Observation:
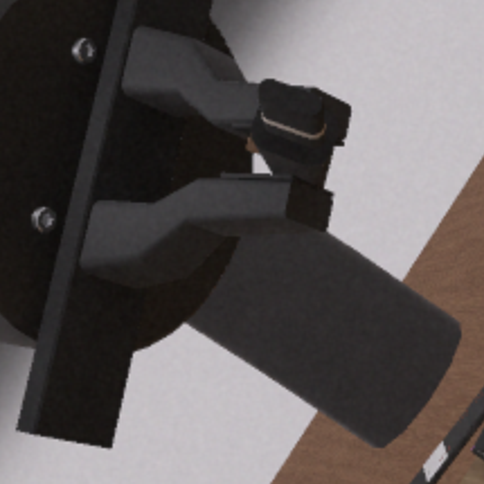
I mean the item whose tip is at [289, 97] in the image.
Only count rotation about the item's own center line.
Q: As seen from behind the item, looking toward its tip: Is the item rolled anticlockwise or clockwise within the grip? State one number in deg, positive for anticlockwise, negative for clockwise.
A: 9.0

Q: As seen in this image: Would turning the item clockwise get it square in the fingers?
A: No

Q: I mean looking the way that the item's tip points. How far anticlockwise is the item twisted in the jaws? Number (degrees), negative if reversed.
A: 9.0

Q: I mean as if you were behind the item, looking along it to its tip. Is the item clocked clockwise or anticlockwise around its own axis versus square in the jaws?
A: Anticlockwise
